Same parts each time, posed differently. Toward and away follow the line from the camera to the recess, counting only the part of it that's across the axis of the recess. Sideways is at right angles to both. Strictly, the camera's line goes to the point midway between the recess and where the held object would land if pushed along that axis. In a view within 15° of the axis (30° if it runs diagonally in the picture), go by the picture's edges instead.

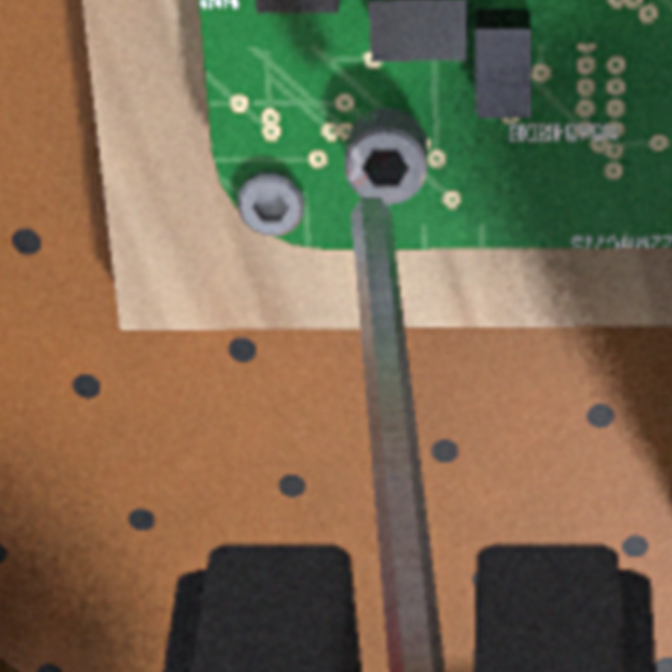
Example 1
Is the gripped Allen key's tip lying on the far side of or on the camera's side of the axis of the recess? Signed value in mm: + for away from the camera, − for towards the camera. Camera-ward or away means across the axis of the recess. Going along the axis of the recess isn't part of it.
1.5

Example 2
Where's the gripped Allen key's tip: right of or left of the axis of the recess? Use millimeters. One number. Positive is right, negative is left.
-0.8

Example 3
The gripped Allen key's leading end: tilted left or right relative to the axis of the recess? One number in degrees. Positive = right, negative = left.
-6

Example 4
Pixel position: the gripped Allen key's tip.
x=371, y=212

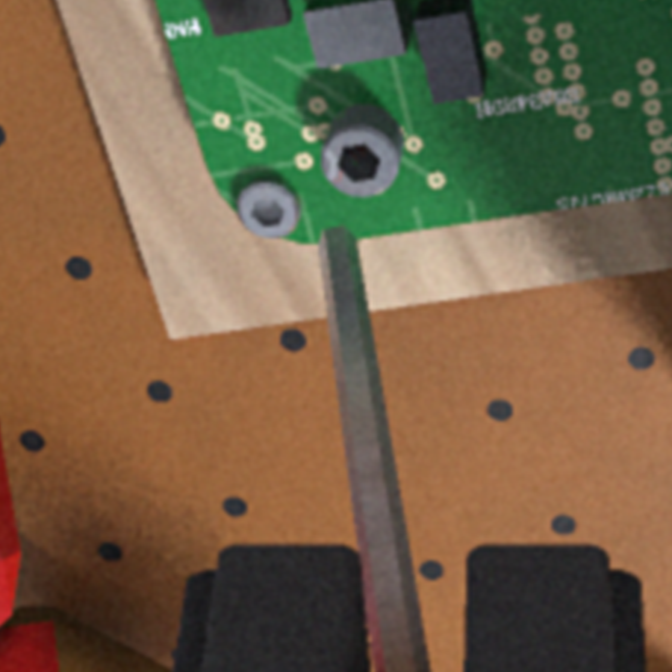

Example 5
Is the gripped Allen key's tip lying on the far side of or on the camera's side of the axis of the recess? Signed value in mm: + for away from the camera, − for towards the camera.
0.3

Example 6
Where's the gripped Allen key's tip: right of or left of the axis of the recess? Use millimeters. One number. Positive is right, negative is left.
0.1

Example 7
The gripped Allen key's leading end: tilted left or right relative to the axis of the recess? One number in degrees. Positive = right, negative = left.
-11

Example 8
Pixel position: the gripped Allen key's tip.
x=337, y=241

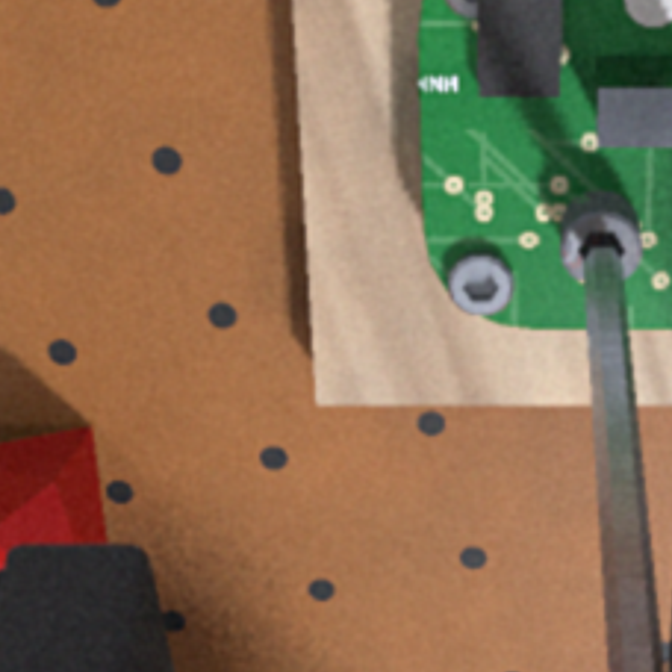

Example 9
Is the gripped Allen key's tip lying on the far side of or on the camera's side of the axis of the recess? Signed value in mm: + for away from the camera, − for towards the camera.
0.0

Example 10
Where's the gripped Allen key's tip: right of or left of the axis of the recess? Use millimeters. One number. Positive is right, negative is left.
0.0

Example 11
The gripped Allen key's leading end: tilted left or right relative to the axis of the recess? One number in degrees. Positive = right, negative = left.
0

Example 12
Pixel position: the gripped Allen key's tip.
x=602, y=262

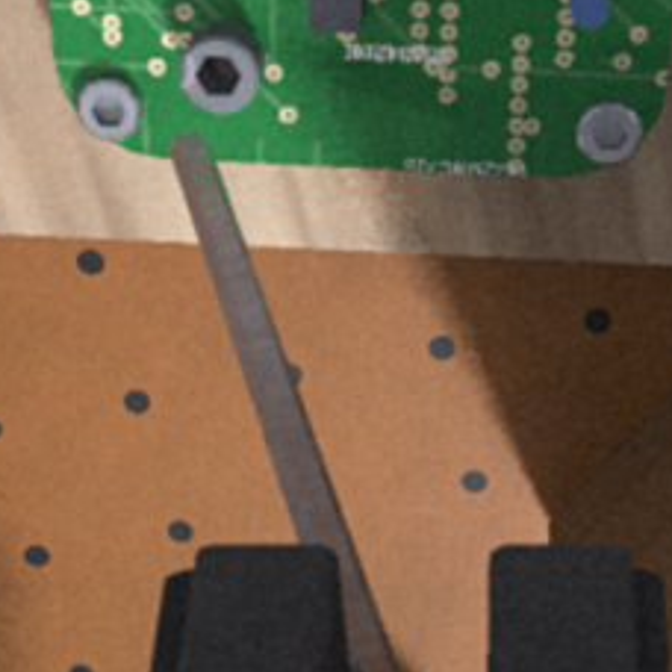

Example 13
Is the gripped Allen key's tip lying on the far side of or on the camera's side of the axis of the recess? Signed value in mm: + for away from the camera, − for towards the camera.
0.0

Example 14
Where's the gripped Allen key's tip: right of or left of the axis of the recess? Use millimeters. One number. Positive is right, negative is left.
0.0

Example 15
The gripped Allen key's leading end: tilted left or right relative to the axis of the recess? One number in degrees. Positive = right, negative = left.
-21

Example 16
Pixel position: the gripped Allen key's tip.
x=189, y=148

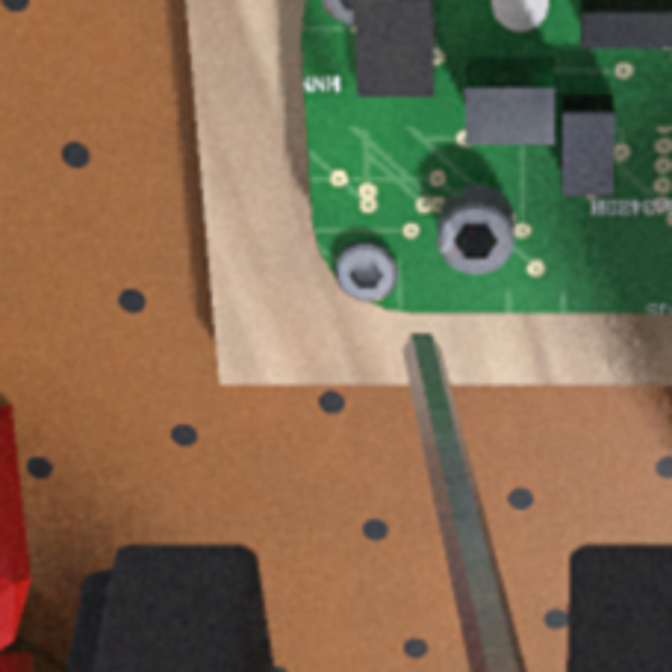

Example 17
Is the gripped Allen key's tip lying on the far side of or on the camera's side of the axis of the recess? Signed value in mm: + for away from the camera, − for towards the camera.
4.2

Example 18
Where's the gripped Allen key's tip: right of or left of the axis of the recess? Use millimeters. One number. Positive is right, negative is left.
-4.4

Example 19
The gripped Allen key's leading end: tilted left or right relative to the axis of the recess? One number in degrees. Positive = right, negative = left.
-7

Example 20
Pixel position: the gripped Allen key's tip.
x=421, y=348
